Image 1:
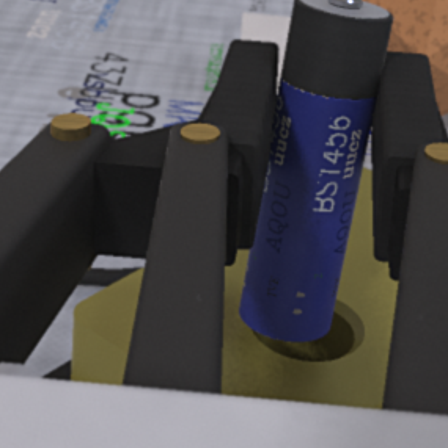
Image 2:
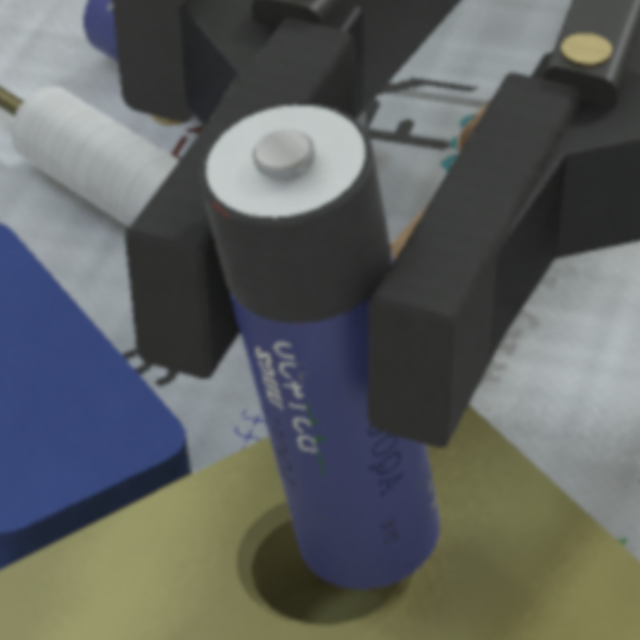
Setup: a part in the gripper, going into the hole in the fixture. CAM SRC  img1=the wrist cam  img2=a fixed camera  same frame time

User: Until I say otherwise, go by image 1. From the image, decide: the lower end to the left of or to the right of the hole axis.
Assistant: left
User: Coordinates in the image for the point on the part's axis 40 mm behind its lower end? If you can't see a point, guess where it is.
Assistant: [331, 72]
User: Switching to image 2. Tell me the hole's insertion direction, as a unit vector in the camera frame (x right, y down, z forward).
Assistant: [0.03, 0.68, 0.74]
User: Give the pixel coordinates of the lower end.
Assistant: [369, 533]
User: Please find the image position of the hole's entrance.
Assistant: [326, 557]
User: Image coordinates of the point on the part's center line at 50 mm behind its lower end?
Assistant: [285, 159]
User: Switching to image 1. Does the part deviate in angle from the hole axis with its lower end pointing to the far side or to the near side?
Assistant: near side
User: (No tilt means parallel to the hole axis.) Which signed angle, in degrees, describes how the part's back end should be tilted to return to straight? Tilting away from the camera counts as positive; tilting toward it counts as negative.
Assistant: -7.2°
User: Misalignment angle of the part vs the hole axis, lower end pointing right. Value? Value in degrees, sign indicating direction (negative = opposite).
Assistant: -3.1
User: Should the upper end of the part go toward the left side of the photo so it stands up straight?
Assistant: Yes
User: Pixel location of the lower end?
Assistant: [284, 319]
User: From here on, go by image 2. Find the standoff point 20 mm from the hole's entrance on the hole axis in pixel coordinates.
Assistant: [315, 413]
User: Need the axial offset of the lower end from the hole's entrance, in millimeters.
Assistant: 2.3 mm
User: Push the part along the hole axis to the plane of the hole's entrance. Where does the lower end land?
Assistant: [370, 548]
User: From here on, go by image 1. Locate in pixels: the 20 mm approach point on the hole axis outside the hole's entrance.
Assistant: [322, 214]
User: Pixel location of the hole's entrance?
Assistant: [307, 324]
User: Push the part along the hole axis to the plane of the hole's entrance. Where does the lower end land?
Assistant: [282, 331]
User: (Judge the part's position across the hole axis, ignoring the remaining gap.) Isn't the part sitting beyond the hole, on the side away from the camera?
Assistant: No
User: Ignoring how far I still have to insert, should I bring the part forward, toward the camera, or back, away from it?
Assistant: I should bring it back.
